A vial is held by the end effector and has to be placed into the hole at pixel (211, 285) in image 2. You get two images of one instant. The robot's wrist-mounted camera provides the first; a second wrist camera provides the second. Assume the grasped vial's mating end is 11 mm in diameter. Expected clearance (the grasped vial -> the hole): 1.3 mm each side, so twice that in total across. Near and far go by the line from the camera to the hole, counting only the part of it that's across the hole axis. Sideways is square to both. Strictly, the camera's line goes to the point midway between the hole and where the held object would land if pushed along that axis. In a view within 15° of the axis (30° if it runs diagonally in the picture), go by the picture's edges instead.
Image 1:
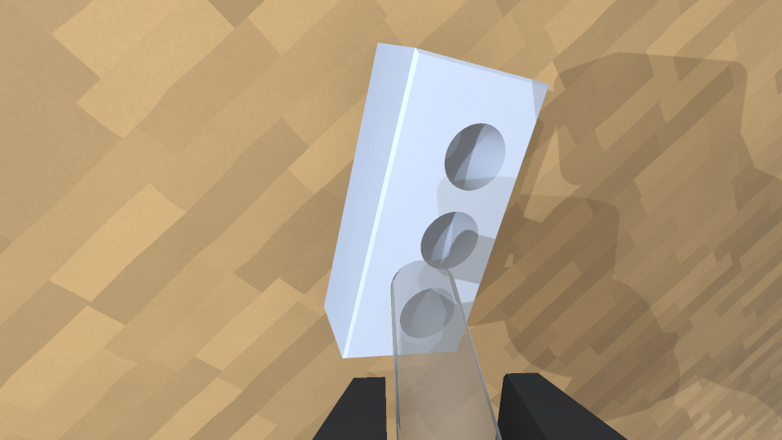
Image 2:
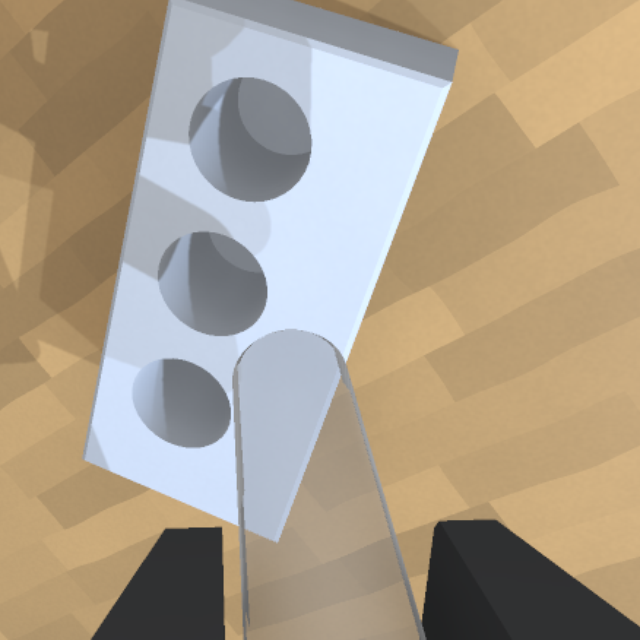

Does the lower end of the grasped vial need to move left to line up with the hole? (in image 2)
Yes
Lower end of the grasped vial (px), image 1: (422, 285)
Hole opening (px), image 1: (450, 241)
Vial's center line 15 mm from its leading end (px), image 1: (432, 345)
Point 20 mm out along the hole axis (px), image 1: (504, 294)
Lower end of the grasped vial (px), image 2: (289, 373)
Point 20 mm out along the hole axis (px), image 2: (142, 377)
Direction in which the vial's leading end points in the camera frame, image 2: [-0.02, -0.42, 0.91]
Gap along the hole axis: 14 mm
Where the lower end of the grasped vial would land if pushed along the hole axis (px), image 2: (317, 307)
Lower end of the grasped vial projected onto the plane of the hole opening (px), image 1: (393, 247)
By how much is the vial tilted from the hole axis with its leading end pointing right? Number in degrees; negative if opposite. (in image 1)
+14
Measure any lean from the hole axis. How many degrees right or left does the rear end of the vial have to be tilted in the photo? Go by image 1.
14° right.
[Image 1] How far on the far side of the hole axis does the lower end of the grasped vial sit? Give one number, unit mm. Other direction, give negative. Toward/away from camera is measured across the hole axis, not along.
-8
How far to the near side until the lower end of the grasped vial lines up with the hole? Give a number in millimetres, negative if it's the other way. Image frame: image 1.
-8
